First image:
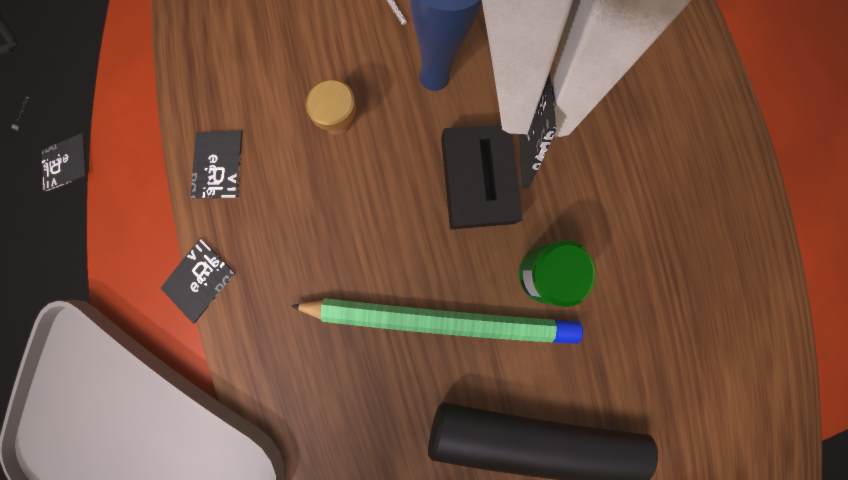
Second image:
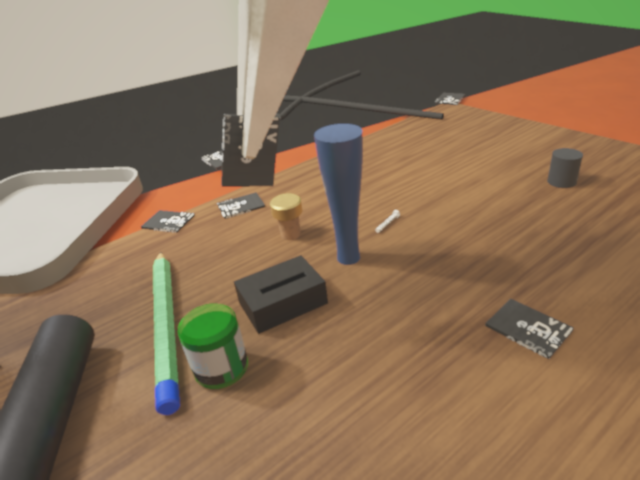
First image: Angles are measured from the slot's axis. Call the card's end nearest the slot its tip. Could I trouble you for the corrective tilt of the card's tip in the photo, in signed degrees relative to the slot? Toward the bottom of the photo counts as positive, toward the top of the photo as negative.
-15°
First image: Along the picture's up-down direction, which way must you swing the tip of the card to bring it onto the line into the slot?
Upward
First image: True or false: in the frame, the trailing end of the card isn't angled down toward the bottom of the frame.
True
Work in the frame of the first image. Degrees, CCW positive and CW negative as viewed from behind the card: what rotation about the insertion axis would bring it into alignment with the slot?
8°
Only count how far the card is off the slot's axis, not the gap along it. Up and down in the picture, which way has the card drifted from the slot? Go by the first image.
Down
